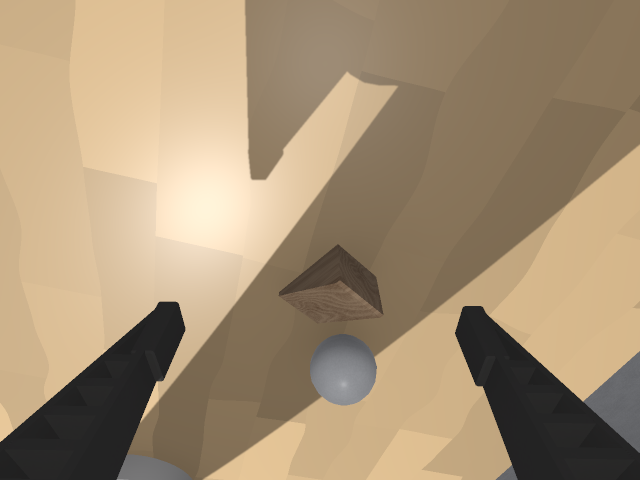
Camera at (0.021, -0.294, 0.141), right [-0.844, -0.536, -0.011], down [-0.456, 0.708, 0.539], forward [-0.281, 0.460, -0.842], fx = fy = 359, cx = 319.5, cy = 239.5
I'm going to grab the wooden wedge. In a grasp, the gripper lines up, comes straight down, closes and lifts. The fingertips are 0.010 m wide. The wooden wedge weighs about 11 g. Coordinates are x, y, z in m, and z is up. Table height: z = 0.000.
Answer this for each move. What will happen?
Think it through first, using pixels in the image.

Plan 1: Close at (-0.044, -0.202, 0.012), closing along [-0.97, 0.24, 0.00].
Open fingertips: (262, 234) and (392, 341)
Their height above the table: 0.012 m
Way in: clear.
The fingers overlap it by 0.010 m from their tips.
Width at the pads: 0.027 m
Once gripped, the pads press on it head-on.
Weight: about 11 g
Center of mass: (335, 290), 0.000 m horizontally from the middle of where it's gripped
The pads can hold that.
Answer: It's held firmly, and lifts cleanly.
